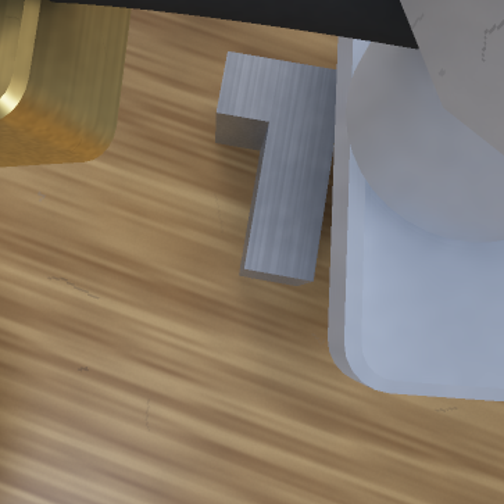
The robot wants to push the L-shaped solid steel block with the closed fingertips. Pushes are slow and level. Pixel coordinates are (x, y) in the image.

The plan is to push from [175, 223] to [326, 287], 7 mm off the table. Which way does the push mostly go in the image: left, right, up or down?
right

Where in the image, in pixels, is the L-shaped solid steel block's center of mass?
[279, 163]

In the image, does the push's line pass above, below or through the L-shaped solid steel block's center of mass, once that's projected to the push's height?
Below it

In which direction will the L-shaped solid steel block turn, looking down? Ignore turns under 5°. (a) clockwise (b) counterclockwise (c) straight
b
